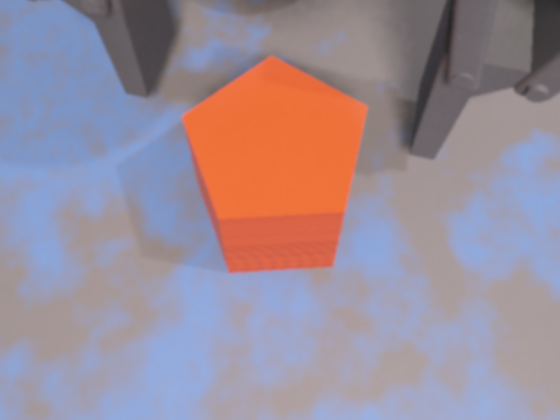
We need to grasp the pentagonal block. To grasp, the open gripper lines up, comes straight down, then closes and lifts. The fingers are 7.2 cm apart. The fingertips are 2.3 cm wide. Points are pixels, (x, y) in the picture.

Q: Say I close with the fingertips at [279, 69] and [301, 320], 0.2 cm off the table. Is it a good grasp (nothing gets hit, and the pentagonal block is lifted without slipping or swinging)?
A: Yes
